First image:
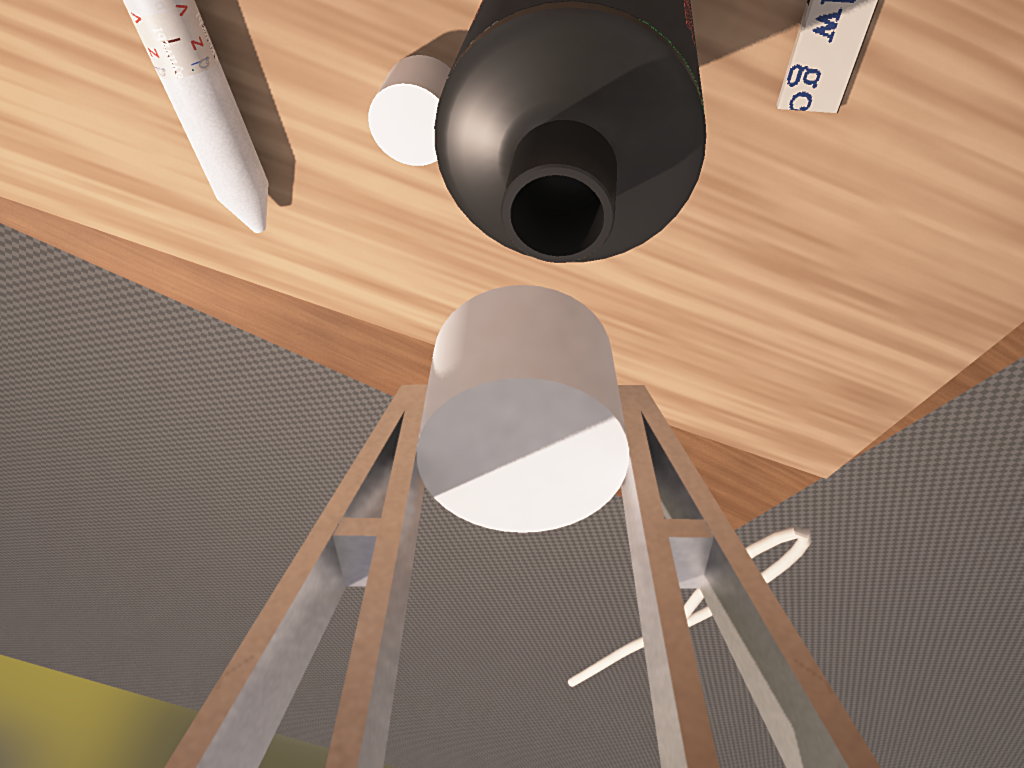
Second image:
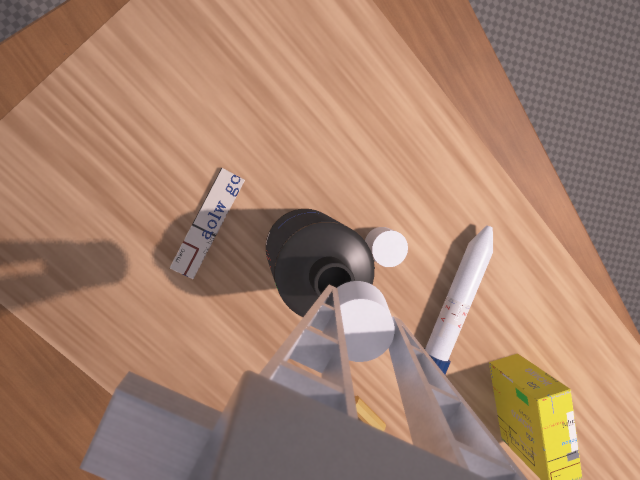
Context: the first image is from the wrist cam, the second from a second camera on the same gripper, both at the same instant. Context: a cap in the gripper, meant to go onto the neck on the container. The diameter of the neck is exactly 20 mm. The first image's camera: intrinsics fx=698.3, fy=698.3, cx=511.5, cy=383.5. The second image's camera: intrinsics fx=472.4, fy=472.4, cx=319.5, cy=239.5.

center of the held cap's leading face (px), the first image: (522, 361)
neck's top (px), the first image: (556, 217)
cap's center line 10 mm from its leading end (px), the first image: (522, 408)
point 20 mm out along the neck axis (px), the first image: (545, 289)
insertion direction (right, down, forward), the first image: [0.13, -0.72, 0.68]
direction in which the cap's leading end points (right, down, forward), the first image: [0.01, -0.61, 0.79]
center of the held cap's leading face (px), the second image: (356, 309)
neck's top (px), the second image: (334, 283)
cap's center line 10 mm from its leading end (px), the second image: (358, 319)
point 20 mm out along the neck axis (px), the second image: (344, 295)
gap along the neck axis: 36.9 mm
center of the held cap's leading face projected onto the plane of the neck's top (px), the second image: (336, 286)
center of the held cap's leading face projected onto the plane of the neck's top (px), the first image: (547, 213)
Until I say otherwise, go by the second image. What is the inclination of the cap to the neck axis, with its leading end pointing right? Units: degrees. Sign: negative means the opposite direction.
10
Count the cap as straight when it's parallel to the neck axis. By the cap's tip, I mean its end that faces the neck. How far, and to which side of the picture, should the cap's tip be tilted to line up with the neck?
10° to the left
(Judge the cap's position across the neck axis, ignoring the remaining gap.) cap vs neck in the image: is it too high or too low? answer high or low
low
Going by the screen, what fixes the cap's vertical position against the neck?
Bring it higher
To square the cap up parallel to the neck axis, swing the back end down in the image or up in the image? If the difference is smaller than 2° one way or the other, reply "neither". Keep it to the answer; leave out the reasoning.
up
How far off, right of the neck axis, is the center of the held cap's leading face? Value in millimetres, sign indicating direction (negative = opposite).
1.1
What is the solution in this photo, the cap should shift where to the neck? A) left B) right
A
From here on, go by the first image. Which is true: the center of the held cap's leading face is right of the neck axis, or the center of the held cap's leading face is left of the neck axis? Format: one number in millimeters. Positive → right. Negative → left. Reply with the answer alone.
-1.7
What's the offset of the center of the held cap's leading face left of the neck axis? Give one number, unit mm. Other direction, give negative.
1.7
